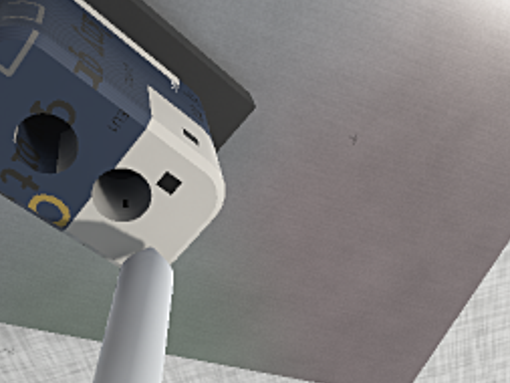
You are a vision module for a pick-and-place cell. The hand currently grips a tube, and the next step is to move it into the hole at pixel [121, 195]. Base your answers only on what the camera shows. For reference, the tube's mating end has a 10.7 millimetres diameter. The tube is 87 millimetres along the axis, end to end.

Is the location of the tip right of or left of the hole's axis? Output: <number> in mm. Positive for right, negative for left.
5.0

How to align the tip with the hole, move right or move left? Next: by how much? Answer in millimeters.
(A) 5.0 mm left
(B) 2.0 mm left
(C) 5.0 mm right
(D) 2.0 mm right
A

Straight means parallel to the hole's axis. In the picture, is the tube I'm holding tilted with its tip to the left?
No

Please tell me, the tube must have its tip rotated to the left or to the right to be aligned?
To the left.

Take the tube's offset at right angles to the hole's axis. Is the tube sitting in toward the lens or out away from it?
out

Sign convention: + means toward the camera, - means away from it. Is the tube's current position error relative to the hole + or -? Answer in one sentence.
The error is -.

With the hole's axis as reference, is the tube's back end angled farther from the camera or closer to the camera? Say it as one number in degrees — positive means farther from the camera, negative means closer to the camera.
-4

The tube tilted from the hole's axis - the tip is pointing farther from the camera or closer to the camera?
Farther

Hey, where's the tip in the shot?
(150, 252)

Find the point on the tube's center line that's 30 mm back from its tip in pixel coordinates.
(136, 335)

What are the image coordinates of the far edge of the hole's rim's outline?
(124, 222)

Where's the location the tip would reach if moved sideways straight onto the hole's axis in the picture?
(122, 202)

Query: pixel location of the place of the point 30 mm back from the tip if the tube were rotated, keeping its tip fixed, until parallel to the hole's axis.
(159, 343)

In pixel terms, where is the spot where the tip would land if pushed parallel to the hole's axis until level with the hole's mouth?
(150, 245)
